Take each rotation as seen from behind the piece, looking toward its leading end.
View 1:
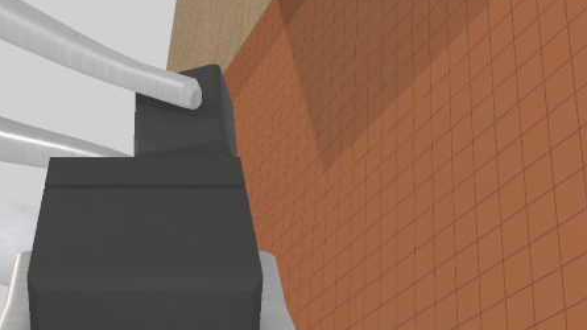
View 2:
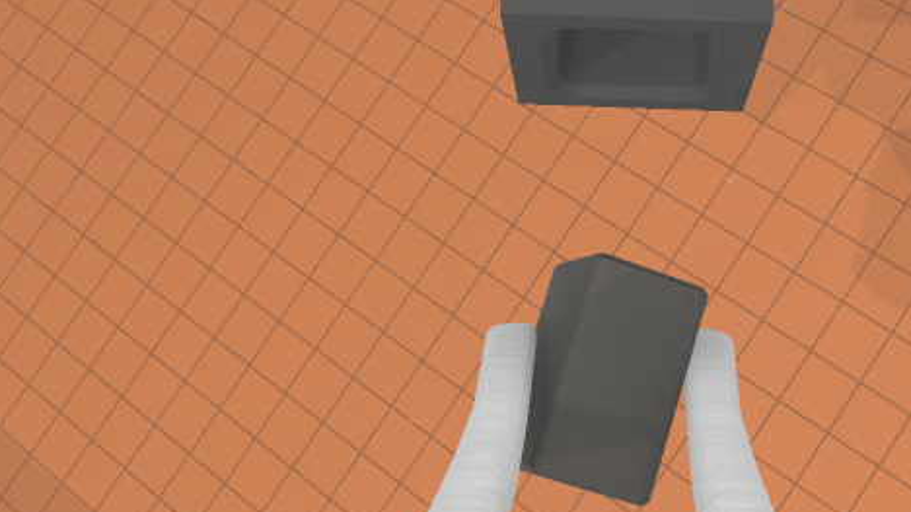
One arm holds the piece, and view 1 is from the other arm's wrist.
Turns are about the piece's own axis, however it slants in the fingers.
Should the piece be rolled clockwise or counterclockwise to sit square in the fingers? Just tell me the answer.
Counterclockwise

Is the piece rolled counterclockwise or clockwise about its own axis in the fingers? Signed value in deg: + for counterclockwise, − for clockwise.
-18
